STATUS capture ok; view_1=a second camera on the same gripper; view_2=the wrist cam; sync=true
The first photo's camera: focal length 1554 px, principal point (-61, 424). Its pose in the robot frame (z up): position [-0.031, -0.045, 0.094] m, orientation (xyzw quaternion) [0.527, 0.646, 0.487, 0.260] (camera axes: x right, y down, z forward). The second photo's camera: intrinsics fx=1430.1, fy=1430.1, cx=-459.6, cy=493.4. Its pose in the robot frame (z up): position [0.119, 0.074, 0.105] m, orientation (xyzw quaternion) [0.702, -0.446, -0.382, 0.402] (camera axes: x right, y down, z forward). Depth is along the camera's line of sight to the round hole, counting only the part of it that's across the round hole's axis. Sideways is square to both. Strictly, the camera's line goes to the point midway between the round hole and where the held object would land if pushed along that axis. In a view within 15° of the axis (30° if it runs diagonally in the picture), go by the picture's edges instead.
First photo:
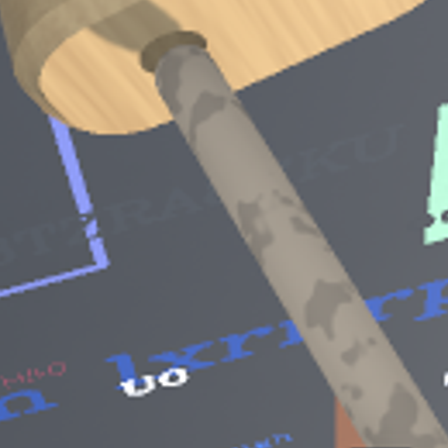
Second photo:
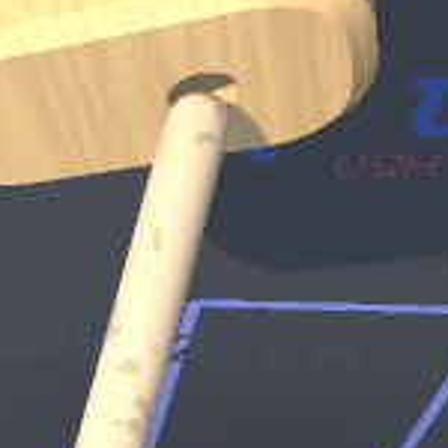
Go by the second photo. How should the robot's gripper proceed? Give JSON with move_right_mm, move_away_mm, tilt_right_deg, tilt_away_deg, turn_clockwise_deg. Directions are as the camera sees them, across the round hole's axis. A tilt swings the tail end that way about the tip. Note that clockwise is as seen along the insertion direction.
{"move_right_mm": 0.0, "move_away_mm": 0.0, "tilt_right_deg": 12, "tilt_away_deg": -4, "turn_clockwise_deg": 0}
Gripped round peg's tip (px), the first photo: (173, 55)
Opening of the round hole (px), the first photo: (172, 52)
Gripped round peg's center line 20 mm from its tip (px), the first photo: (297, 261)
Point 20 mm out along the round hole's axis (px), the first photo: (242, 292)
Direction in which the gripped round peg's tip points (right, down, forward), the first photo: [-0.34, -0.80, 0.50]
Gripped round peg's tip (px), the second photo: (204, 97)
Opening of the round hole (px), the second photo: (204, 95)
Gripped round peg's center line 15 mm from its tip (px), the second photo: (157, 274)
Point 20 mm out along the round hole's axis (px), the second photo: (204, 326)
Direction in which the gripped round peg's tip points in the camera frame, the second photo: [0.34, -0.91, 0.24]
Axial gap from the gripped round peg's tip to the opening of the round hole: 0.2 mm
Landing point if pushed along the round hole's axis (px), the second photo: (204, 95)
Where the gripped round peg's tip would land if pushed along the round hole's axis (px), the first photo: (172, 52)

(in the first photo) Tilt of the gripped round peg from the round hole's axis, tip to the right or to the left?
Left

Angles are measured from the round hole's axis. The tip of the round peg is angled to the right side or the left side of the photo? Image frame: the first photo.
It is angled to the left side.
